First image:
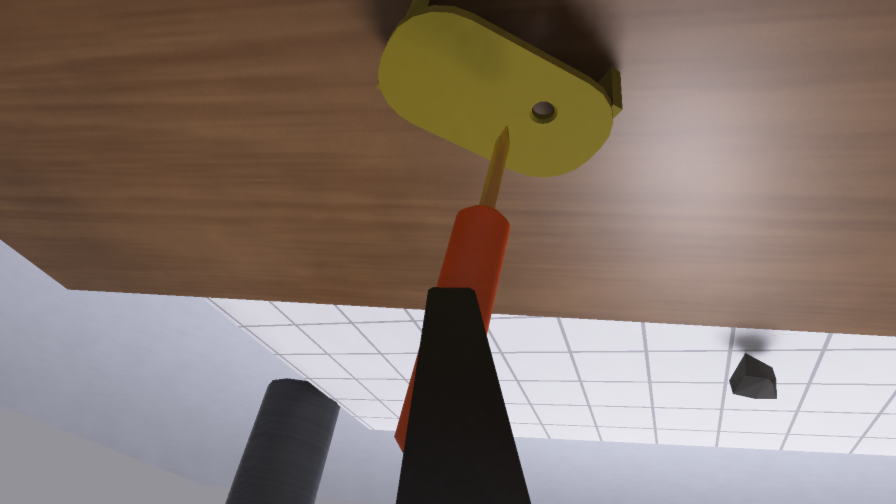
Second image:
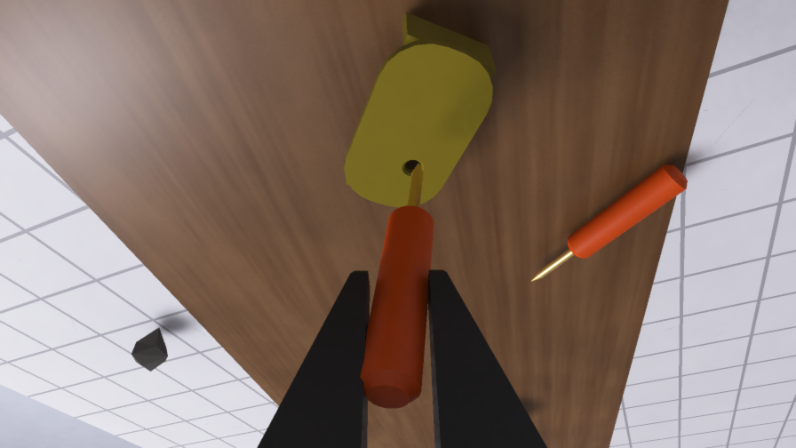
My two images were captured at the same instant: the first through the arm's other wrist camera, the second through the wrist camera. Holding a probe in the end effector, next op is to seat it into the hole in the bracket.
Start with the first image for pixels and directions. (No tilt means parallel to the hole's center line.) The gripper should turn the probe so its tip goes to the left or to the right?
So the tip goes to the left.
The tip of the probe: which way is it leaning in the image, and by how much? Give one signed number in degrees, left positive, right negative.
-5°
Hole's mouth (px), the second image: [413, 168]
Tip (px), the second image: [418, 164]
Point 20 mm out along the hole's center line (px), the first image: [538, 167]
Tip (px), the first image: [506, 126]
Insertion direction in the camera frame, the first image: [0.15, -0.80, 0.58]
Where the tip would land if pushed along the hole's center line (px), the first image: [510, 103]
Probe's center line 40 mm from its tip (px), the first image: [471, 267]
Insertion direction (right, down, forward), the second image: [-0.01, -0.71, 0.70]
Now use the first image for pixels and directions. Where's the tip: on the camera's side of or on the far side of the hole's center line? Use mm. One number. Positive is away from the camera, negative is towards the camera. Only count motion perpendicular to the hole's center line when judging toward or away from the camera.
-2.2
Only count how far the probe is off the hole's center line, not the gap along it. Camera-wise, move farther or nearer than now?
Farther
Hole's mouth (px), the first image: [543, 112]
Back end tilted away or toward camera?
away
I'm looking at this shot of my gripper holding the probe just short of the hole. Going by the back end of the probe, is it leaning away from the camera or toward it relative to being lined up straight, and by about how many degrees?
Away from the camera, 6°
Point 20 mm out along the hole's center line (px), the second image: [415, 208]
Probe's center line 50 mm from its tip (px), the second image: [403, 283]
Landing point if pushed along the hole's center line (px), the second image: [417, 146]
